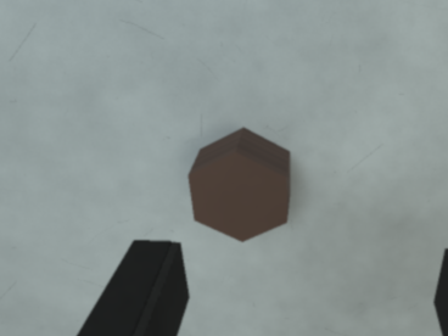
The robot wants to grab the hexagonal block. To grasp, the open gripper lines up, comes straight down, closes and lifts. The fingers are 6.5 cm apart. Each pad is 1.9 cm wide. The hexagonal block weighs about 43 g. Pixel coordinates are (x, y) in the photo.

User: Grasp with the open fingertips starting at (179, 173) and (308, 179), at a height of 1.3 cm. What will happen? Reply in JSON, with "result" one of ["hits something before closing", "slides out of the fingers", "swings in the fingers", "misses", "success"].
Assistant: {"result": "success"}
